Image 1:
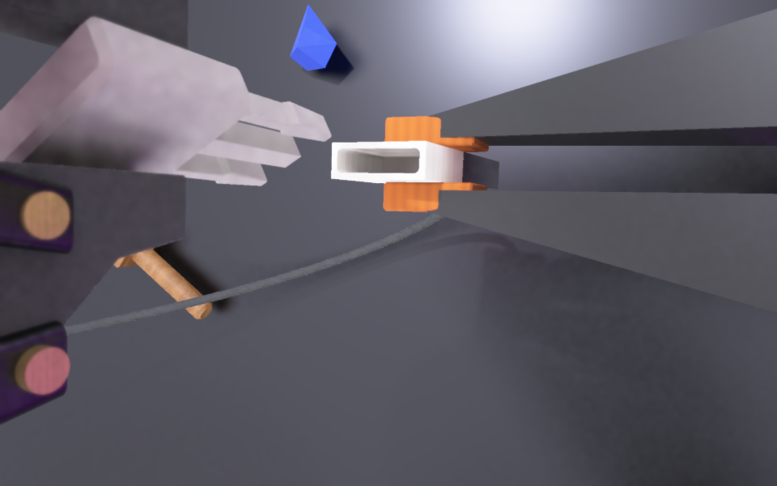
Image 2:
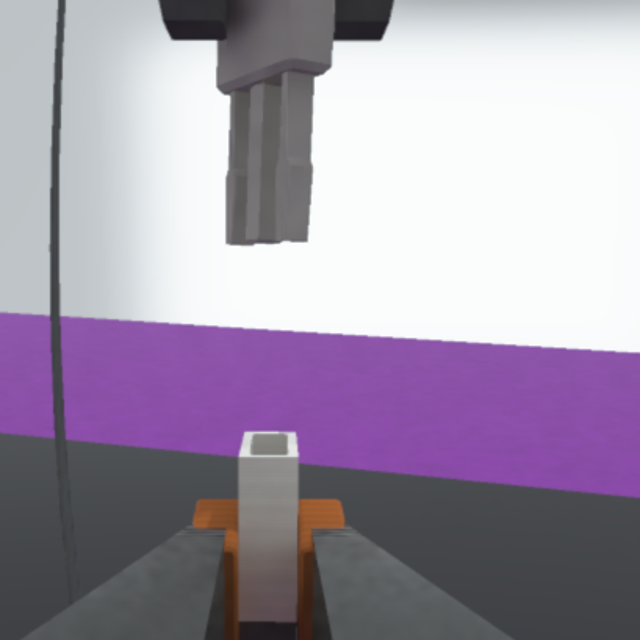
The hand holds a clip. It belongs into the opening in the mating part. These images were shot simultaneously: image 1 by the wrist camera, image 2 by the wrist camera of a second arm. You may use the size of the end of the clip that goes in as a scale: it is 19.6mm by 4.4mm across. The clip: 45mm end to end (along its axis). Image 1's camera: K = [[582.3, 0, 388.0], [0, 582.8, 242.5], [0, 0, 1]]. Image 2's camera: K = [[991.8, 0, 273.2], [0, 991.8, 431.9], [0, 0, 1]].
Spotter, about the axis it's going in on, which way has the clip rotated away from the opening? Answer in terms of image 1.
Counterclockwise
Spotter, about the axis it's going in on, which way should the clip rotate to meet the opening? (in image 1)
Clockwise
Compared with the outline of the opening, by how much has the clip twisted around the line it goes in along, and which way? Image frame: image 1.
Anticlockwise, 30°.
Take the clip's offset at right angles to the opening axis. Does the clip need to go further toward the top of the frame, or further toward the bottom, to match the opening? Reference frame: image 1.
Further toward the top
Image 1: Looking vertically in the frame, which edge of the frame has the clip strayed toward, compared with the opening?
The bottom edge
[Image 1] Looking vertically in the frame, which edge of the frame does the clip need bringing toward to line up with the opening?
The top edge
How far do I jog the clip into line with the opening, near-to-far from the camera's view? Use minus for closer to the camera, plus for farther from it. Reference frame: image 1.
-2 mm
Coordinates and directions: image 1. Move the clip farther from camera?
No
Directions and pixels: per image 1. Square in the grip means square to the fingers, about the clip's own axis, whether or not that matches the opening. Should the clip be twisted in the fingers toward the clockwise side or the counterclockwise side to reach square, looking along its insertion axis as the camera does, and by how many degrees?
the clockwise side, 30 degrees
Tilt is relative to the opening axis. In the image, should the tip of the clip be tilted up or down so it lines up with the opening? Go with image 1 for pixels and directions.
up
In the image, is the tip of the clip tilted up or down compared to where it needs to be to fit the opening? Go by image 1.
down
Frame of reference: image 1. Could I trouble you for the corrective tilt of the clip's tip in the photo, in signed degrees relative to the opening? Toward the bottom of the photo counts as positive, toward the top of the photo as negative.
-2°
